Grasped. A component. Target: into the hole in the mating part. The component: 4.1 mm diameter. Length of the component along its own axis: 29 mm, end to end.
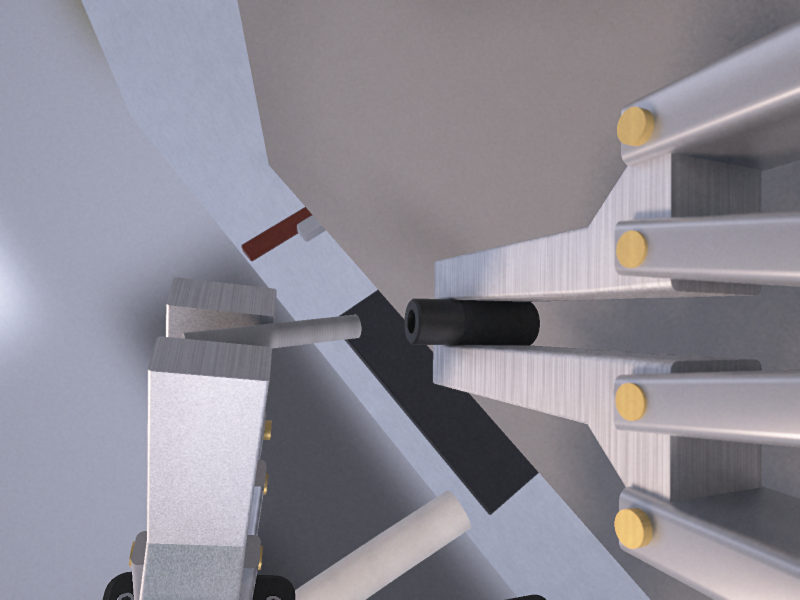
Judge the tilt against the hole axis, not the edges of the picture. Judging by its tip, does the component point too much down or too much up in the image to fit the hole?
up
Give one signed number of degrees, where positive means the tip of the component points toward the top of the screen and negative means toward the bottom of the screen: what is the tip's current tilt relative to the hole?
7
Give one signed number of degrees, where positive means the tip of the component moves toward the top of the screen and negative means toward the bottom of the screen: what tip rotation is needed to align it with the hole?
-7
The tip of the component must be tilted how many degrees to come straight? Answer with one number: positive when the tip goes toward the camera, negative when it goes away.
+8°
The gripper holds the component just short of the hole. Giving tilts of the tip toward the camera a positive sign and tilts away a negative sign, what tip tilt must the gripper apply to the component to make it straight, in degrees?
+8°
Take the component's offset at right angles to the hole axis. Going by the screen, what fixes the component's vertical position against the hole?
Bring it higher
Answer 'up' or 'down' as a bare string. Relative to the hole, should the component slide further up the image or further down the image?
up
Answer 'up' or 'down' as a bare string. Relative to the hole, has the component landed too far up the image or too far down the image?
down
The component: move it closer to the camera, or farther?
Closer
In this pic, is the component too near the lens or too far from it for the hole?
Too far
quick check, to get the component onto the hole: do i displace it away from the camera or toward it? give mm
toward the camera, 1.0 mm
